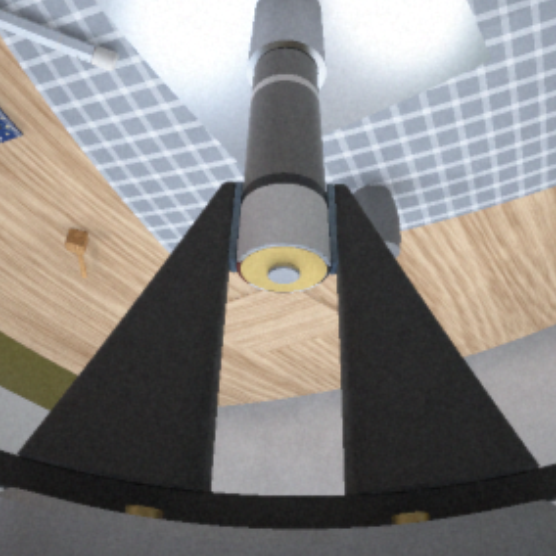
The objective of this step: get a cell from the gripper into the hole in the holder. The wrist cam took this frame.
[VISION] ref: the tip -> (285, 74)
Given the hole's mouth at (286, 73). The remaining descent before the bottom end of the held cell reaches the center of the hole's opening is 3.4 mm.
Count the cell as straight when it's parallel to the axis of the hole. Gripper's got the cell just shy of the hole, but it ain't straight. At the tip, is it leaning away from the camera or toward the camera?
Away

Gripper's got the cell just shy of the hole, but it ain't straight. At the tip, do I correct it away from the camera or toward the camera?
Toward

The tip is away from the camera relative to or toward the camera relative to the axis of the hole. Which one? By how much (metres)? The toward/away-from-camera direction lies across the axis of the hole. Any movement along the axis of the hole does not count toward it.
Toward, 0.0021 m

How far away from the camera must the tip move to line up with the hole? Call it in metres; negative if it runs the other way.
0.0021

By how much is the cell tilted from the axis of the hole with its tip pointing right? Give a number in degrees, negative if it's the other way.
-1

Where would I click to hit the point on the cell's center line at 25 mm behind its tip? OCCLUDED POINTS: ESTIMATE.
(284, 133)

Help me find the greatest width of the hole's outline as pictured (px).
64 px

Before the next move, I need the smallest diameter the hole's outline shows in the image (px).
51 px

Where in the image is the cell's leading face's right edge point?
(317, 75)

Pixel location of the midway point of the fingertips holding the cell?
(284, 189)

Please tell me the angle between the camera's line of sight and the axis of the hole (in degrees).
37 degrees

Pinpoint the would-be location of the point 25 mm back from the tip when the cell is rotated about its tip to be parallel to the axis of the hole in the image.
(283, 135)

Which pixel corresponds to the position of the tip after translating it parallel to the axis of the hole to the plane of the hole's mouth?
(285, 67)
